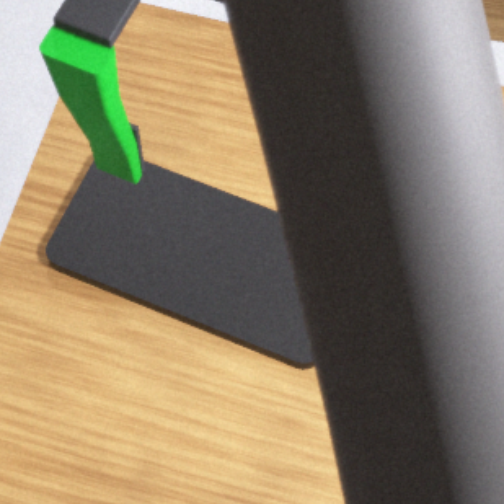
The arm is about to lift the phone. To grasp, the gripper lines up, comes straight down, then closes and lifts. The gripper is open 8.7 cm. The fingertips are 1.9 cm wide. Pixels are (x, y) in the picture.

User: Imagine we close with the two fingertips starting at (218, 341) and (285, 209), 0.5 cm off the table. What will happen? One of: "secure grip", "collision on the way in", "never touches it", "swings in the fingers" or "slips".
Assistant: secure grip
